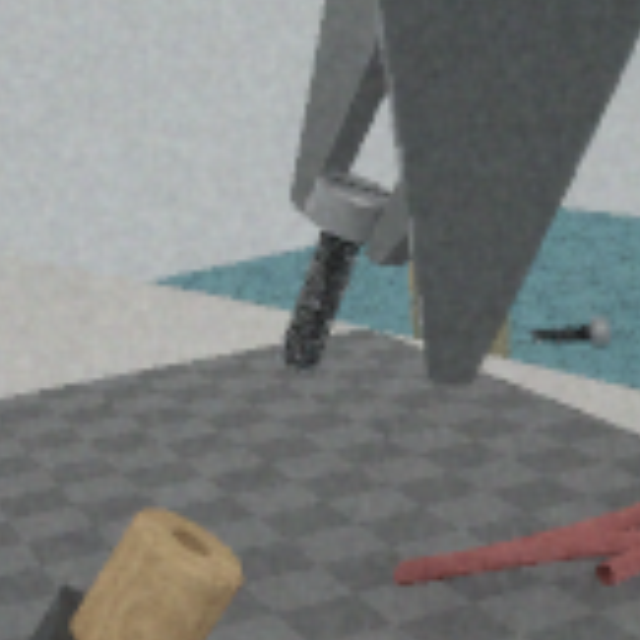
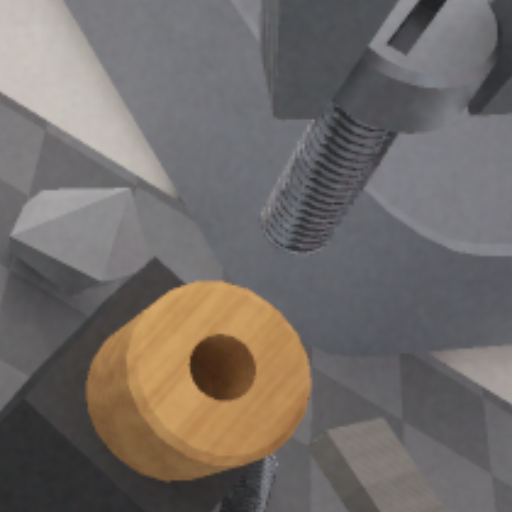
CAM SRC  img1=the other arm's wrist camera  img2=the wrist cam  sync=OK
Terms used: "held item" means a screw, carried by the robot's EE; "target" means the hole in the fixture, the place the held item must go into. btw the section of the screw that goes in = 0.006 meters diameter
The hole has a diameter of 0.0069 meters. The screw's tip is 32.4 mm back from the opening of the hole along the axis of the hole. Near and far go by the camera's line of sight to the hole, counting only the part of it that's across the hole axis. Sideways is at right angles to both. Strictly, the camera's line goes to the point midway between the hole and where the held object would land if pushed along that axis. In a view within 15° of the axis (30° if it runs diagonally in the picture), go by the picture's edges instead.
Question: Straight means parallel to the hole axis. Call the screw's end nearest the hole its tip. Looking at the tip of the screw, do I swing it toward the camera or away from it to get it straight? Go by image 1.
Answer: Toward
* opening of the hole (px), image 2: [222, 367]
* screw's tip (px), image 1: [296, 362]
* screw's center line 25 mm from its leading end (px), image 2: [412, 29]
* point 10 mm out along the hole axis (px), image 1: [225, 487]
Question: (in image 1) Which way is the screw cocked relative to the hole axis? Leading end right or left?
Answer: right
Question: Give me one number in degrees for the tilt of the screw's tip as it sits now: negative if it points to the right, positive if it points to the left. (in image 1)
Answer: -11°
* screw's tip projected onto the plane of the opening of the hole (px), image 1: [177, 552]
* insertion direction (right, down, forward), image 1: [-0.50, 0.81, 0.30]
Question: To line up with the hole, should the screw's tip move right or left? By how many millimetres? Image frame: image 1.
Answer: right, 0.8 mm
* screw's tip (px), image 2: [294, 226]
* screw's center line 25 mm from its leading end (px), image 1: [356, 197]
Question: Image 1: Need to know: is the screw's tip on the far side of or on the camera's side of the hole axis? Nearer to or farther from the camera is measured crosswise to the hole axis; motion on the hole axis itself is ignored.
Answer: camera's side
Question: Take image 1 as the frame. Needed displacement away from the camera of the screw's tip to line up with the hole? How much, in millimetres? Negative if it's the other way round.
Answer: 7.5
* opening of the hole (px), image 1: [190, 542]
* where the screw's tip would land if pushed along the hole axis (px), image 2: [184, 304]
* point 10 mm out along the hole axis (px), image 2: [254, 351]
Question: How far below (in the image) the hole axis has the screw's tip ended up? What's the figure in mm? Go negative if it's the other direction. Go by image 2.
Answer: -7.5
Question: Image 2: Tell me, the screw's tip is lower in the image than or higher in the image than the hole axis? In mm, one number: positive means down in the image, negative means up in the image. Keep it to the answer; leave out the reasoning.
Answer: -7.5
